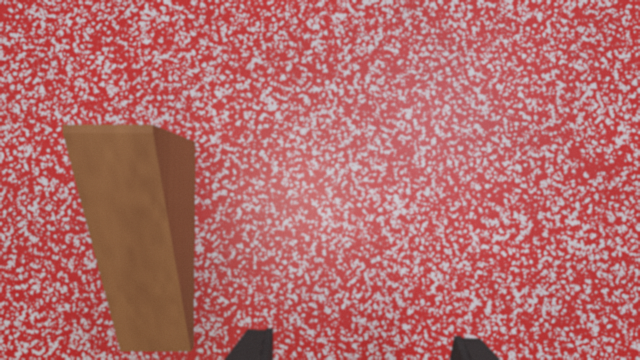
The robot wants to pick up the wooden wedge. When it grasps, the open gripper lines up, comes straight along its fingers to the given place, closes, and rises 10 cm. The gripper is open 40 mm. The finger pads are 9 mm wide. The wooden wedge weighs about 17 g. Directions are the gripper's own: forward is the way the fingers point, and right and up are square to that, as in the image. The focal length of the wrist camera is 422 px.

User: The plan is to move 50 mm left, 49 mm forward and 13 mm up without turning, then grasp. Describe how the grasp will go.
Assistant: A finger hits the wooden wedge on the way in.

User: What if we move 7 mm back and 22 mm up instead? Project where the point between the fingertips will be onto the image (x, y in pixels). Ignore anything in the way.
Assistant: (372, 283)
